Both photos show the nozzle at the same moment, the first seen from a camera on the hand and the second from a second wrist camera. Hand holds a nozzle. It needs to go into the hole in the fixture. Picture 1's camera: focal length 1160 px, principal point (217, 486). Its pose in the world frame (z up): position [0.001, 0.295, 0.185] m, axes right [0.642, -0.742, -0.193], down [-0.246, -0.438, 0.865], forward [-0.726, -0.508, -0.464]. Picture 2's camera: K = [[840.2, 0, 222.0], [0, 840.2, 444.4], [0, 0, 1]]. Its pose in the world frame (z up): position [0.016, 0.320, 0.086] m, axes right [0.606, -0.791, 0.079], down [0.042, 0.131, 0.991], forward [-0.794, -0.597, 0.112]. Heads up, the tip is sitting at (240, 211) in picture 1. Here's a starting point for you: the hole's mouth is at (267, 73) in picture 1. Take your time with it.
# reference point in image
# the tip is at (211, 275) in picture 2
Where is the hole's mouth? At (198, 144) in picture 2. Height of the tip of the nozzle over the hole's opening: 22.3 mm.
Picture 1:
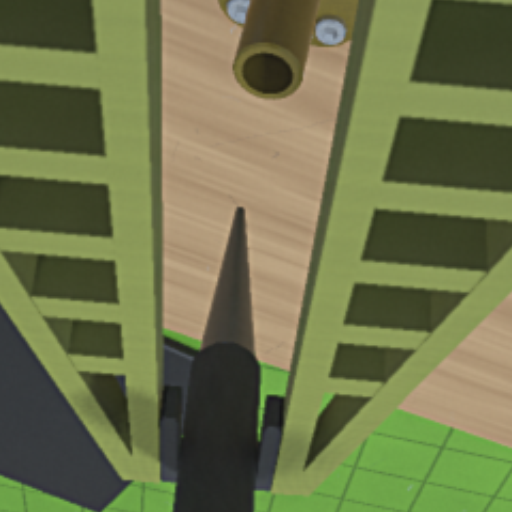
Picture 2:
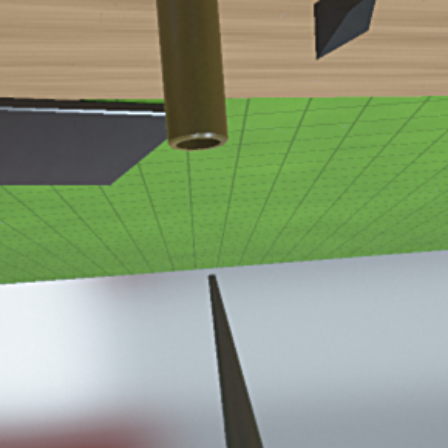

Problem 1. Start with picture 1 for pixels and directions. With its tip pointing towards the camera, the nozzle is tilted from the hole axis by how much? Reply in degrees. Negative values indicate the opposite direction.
-21

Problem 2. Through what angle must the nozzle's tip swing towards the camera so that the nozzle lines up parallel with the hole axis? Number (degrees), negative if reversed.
+21

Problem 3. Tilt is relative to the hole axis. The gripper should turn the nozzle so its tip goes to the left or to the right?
So the tip goes to the right.

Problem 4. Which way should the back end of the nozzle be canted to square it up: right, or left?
It should be canted left.

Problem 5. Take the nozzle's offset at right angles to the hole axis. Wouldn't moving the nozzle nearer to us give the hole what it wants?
Yes

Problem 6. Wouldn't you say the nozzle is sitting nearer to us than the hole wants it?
No
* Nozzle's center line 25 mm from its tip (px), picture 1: (231, 305)
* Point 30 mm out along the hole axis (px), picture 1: (229, 226)
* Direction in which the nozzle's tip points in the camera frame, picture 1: [0.06, -0.66, 0.75]
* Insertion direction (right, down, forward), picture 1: [0.19, -0.86, 0.46]
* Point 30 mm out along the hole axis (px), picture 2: (212, 317)
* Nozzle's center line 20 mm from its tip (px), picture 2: (231, 377)
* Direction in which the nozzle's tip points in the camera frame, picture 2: [-0.18, -0.95, 0.25]
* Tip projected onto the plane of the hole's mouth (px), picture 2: (201, 150)
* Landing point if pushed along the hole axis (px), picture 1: (267, 101)

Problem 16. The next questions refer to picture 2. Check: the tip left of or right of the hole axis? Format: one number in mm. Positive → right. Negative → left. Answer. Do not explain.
+0.5
